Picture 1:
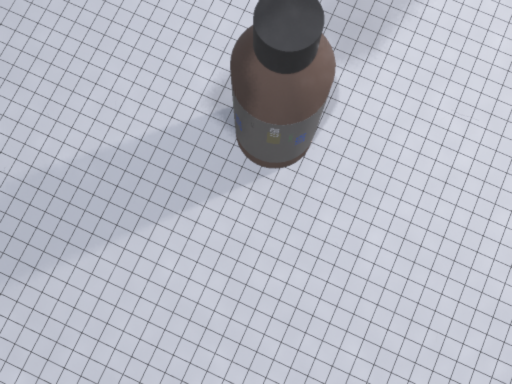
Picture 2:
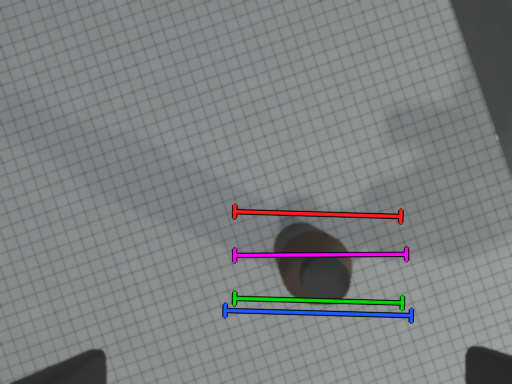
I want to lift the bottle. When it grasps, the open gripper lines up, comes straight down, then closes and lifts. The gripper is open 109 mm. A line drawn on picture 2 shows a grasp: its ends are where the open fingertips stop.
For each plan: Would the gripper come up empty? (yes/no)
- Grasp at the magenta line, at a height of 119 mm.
no
